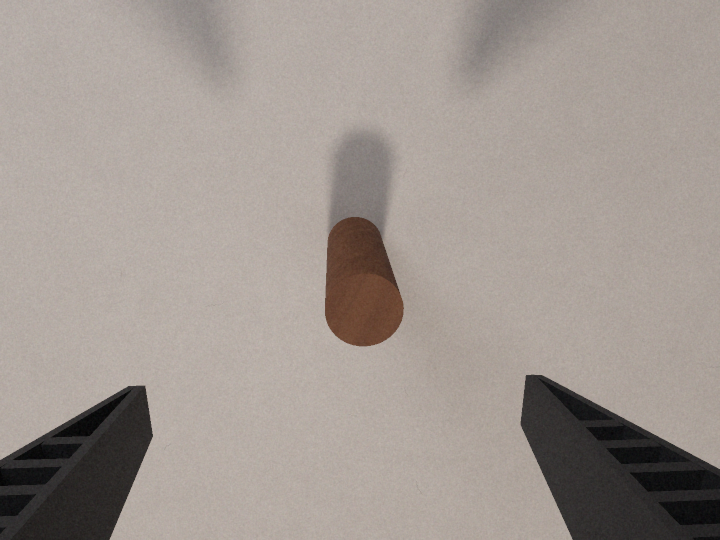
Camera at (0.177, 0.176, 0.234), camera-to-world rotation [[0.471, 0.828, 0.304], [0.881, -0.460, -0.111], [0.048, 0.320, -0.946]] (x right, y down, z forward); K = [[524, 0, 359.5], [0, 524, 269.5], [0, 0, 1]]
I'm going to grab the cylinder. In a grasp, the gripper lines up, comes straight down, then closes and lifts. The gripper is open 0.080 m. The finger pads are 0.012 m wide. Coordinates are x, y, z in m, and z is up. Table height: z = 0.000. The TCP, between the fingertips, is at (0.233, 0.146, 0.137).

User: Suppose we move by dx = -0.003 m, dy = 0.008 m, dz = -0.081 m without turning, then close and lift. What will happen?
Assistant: It's held firmly, and lifts cleanly.

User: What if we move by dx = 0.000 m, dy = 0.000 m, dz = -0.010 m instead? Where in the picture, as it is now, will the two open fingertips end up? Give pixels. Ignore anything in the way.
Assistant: (162, 385) and (508, 376)

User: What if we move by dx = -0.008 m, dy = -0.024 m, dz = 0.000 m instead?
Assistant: (32, 431) and (409, 419)

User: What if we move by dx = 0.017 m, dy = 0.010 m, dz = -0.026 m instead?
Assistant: (253, 386) and (549, 378)

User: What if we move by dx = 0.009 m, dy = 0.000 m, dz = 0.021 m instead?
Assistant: (142, 517) and (580, 500)

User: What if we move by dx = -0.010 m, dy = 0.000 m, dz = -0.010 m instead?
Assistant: (135, 351) and (491, 343)

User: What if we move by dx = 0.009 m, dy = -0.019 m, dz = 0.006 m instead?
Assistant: (88, 497) and (468, 483)

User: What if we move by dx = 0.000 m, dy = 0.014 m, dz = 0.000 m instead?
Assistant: (203, 383) and (580, 372)
